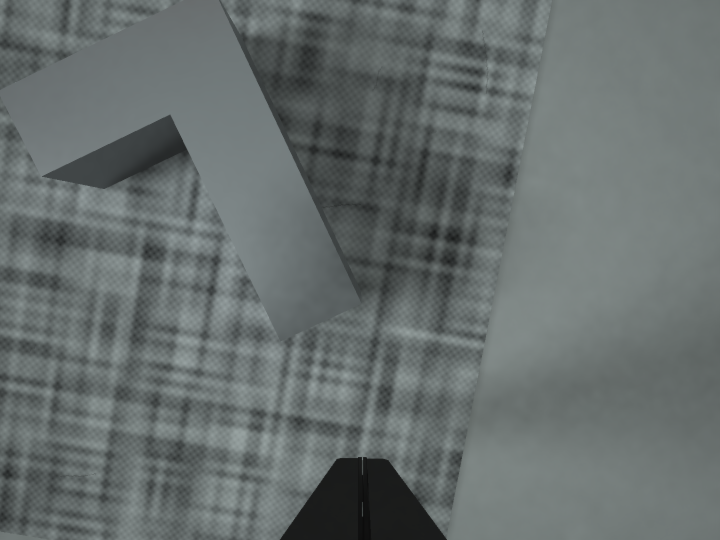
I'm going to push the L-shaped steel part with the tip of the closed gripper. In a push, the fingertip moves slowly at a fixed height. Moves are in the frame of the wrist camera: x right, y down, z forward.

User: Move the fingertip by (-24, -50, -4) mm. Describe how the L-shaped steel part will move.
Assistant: It slides along with almost no turn.

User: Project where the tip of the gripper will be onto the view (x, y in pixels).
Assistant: (267, 271)

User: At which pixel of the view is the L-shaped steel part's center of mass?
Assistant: (217, 159)

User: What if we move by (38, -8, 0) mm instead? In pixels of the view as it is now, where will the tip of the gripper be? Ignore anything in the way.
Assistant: (509, 435)

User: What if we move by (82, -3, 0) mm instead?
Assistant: (677, 451)

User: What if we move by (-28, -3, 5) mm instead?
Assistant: (256, 446)

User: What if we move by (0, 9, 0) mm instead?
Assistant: (362, 500)

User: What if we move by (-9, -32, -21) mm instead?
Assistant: (319, 355)
